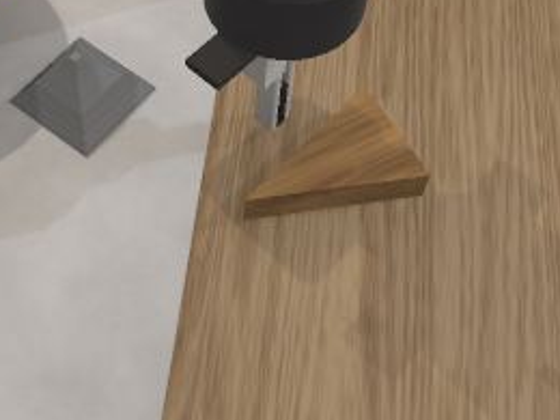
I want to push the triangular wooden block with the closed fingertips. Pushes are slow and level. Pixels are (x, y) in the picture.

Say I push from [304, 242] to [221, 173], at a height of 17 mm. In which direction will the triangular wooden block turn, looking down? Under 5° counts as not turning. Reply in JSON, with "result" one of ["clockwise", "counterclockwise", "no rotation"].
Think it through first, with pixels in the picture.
In the picture, it goes mostly left.
The center of mass is at [345, 162]. Projected to the push's height, it's at [346, 157].
The push's line passes below the center of mass.
Pushing left, below the center of mass, turns it clockwise.
Answer: {"result": "clockwise"}
